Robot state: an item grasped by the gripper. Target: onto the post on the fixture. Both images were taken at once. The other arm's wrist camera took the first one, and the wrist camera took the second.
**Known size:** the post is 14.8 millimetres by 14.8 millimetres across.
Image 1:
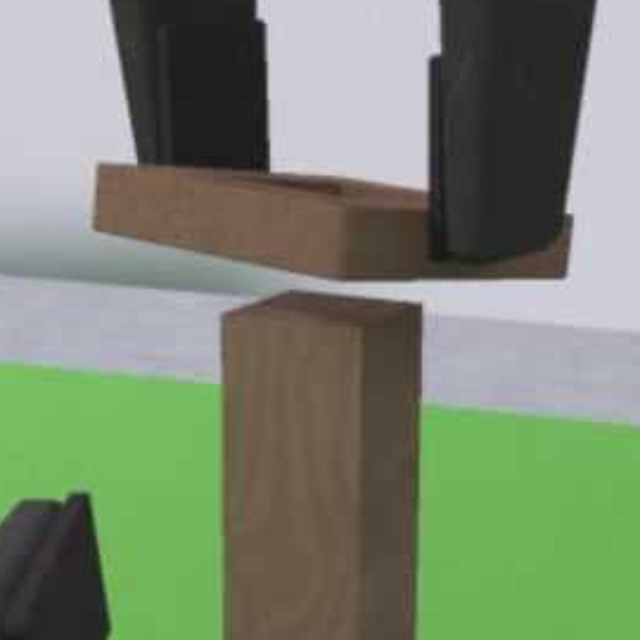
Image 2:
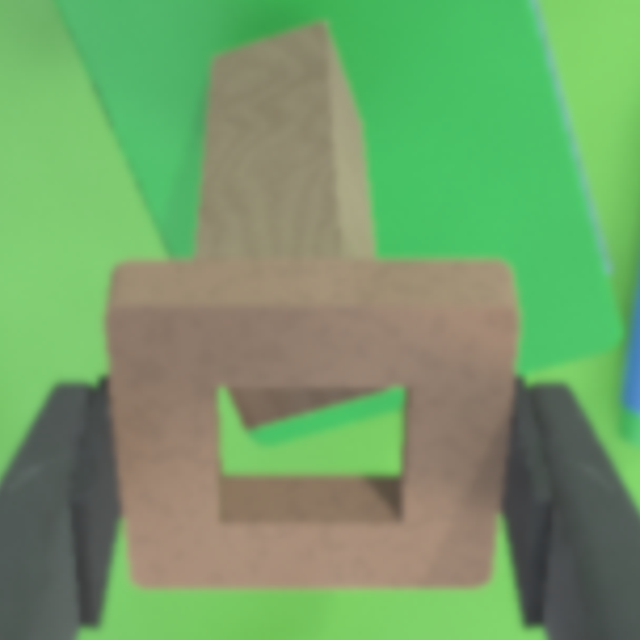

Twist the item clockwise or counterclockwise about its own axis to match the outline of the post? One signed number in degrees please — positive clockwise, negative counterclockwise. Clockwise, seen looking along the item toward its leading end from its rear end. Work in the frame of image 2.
-19
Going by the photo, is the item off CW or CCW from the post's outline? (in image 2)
It's off 19° CW.
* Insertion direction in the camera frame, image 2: [-0.02, -0.51, 0.86]
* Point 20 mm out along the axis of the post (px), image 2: (294, 485)
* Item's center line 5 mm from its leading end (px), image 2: (311, 445)
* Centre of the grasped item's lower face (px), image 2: (311, 407)
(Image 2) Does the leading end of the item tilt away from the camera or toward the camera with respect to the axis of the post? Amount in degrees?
Toward, 6°
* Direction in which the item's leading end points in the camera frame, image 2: [0.00, -0.60, 0.80]
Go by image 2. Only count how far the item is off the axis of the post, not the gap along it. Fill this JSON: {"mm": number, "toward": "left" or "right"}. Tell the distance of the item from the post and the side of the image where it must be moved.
{"mm": 1.7, "toward": "left"}
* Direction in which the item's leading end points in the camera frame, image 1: [-0.12, 0.98, 0.15]
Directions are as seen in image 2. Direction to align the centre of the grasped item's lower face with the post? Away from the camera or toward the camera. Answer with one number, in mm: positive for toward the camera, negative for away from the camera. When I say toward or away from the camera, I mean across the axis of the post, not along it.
3.2
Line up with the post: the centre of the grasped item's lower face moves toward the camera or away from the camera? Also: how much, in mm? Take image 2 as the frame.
Toward, 3.2 mm
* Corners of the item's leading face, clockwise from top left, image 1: (84, 229), (331, 234), (573, 279), (339, 283)
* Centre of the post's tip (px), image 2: (291, 350)
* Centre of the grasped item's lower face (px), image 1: (335, 255)
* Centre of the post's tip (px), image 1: (324, 308)
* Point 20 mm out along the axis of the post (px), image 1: (326, 104)
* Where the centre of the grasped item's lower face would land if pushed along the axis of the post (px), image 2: (310, 378)
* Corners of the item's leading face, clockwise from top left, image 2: (109, 257), (513, 257), (485, 537), (136, 538)
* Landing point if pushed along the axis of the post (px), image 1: (334, 301)
